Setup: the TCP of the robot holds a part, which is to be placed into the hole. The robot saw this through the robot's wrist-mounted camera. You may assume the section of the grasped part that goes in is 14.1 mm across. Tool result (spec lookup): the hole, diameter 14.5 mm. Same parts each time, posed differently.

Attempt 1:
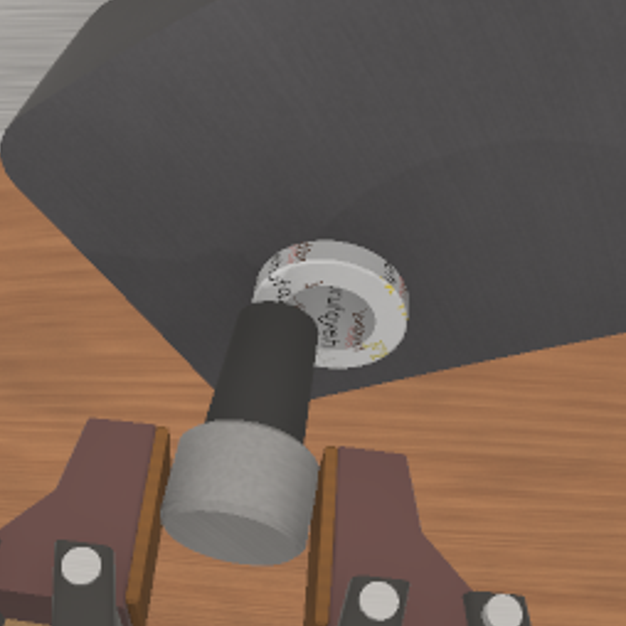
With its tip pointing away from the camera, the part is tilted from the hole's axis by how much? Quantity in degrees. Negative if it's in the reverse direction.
-5.0
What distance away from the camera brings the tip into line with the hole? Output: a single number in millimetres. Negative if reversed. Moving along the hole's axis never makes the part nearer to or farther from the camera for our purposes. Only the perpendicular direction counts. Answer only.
0.2
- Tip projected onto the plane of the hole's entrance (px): x=280, y=310
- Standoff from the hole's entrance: 3.7 mm

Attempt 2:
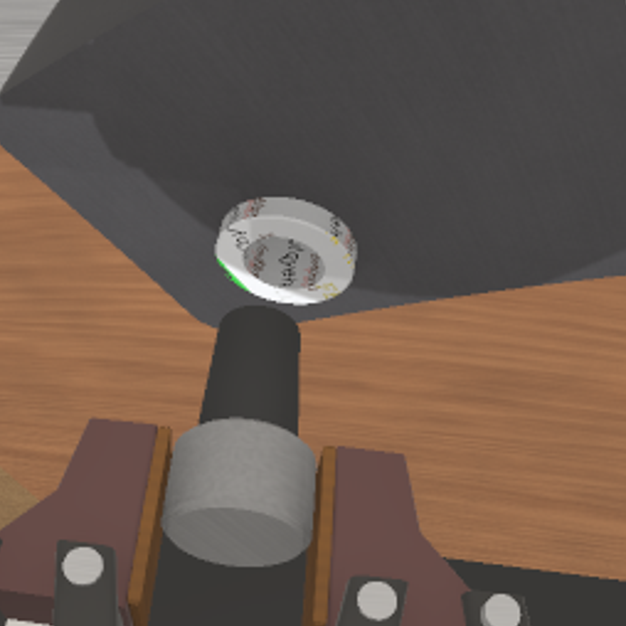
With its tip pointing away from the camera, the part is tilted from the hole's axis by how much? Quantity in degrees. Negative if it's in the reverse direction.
9.0
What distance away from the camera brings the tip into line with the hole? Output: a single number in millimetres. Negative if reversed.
6.0
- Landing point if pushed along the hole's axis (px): x=280, y=241
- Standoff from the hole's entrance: 18.8 mm

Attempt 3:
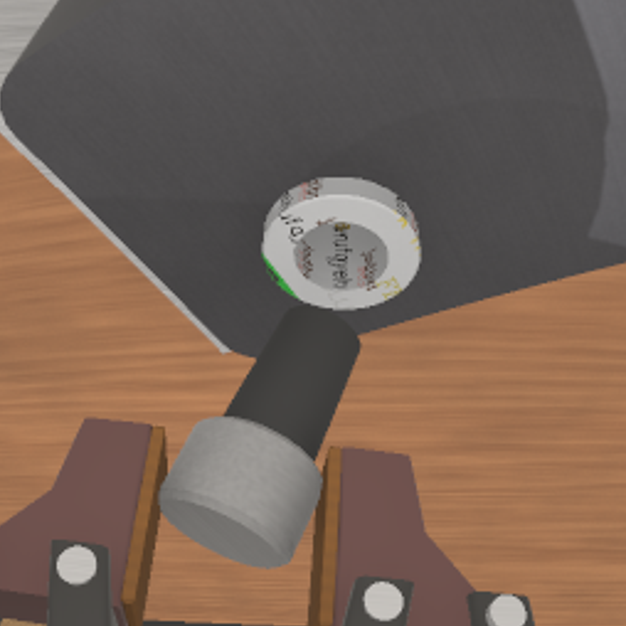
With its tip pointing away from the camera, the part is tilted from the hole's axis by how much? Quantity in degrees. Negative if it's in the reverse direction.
-4.8
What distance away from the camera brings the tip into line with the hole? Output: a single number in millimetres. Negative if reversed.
-5.8
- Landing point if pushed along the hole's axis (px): x=323, y=283
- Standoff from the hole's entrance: 10.9 mm

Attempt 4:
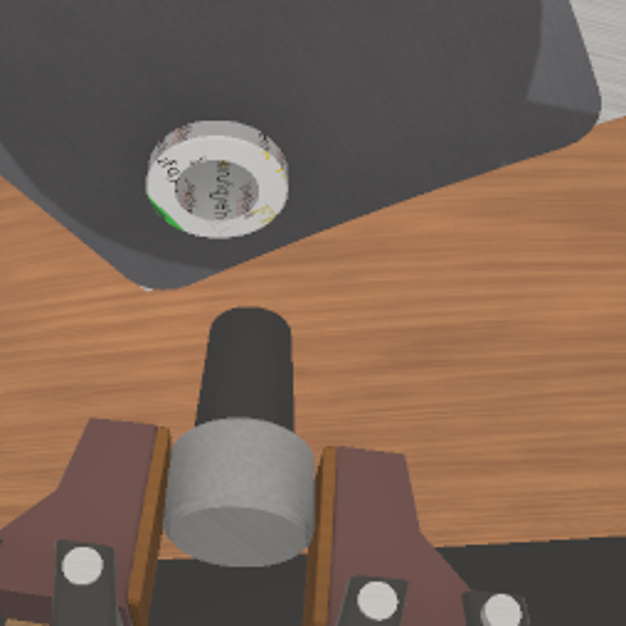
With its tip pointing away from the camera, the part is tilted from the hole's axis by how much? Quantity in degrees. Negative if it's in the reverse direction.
5.2
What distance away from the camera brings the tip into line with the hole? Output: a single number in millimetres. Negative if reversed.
-4.4
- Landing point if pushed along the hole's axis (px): x=252, y=210
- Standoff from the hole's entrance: 27.6 mm

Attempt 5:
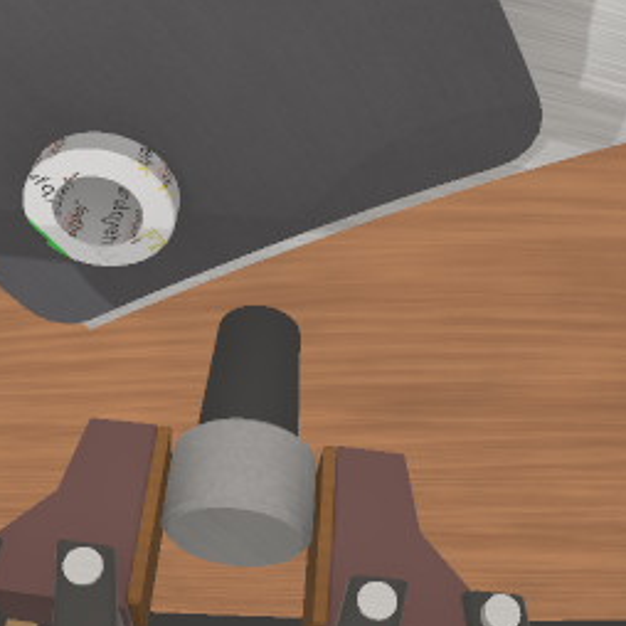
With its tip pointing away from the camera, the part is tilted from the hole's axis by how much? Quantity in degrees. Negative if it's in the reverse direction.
0.0
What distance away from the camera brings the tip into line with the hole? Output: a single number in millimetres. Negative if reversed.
-7.2
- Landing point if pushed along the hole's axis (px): x=265, y=280
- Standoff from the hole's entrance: 11.5 mm

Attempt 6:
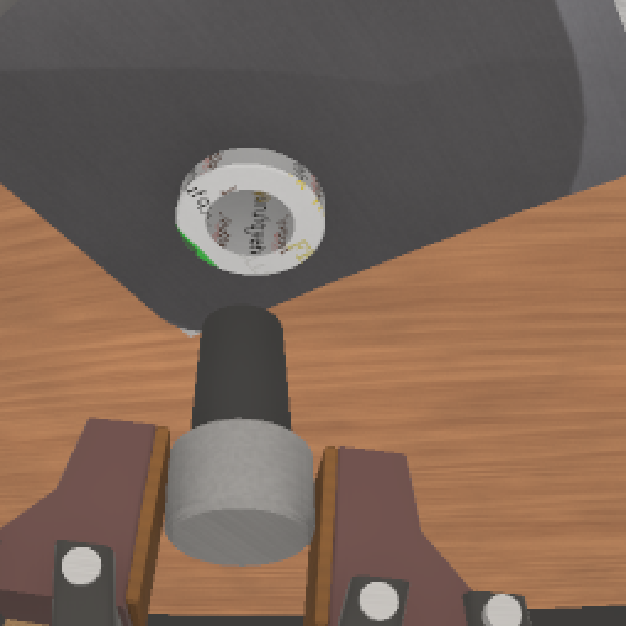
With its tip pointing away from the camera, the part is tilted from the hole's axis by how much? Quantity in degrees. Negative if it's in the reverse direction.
0.3
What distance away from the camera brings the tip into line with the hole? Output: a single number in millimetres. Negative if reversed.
-6.6
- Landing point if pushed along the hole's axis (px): x=250, y=253
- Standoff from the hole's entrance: 17.8 mm

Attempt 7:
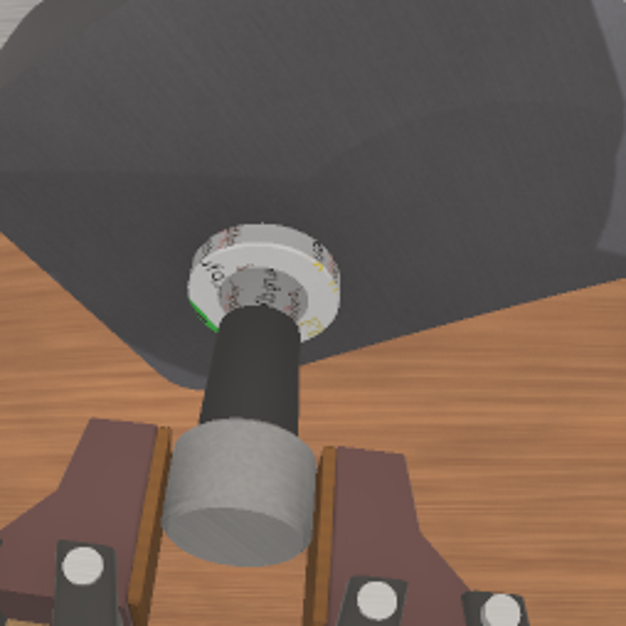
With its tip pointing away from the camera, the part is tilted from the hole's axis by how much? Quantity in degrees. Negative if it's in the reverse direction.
0.0
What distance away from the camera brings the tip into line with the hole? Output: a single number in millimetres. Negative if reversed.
0.0
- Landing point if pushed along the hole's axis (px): x=263, y=299
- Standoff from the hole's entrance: 7.1 mm

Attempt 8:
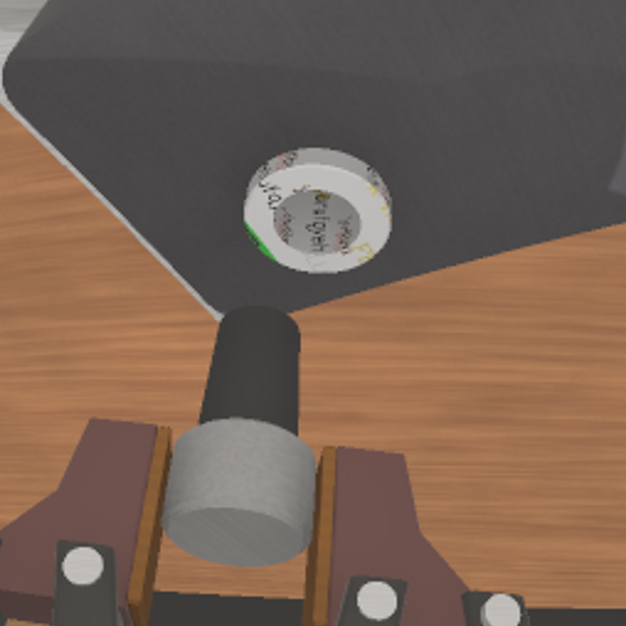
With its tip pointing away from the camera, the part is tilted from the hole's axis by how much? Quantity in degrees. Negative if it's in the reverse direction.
1.4
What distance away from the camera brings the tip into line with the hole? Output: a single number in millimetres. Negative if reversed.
-5.8
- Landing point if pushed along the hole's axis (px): x=271, y=243
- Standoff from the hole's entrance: 20.3 mm
